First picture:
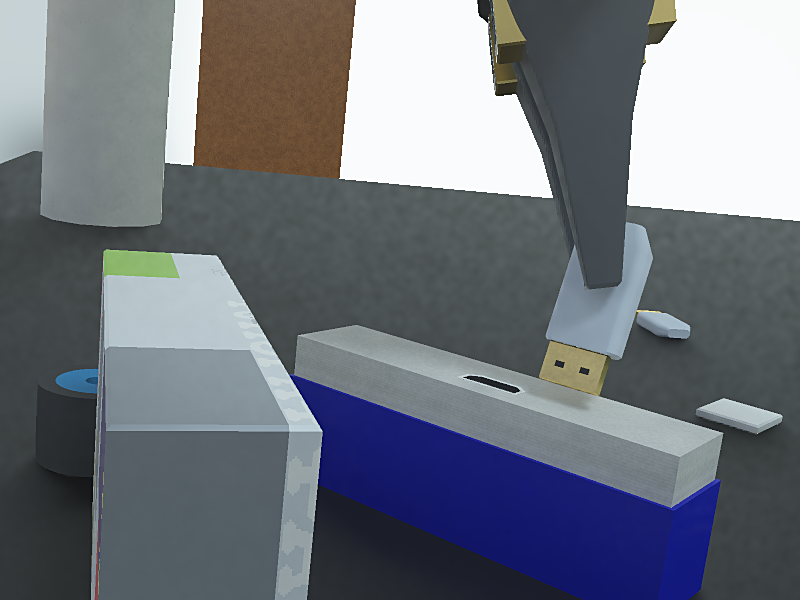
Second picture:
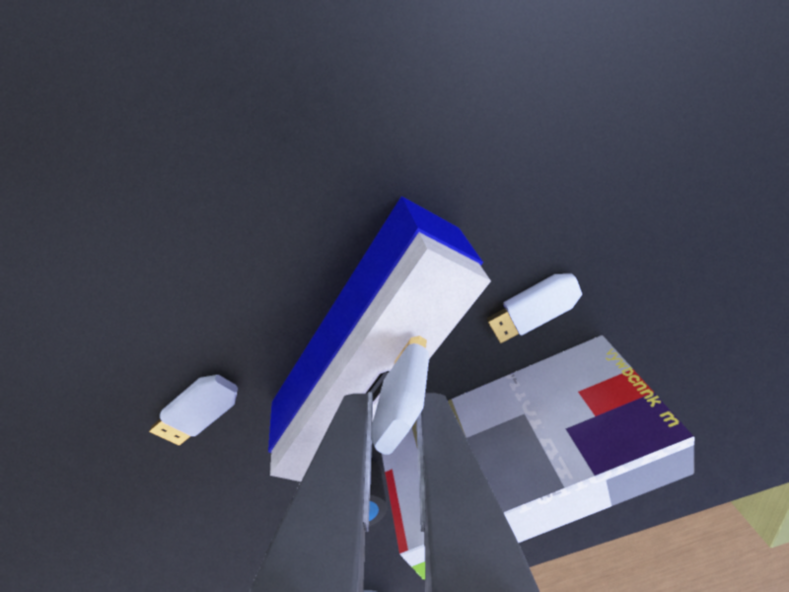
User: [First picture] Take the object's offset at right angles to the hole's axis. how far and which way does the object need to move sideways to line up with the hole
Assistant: 17 mm left
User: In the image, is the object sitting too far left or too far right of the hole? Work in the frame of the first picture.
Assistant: Right
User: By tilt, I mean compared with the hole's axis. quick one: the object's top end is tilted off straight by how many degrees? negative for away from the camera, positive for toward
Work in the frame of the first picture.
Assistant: -18°
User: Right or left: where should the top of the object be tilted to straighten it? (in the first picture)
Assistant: left
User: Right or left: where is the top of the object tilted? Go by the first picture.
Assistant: right
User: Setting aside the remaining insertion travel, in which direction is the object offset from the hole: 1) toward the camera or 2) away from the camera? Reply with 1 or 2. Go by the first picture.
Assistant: 1
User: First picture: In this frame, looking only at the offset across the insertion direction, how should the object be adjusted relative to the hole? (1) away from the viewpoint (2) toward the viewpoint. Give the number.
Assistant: 1
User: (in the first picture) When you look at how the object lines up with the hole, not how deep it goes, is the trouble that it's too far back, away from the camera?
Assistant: No
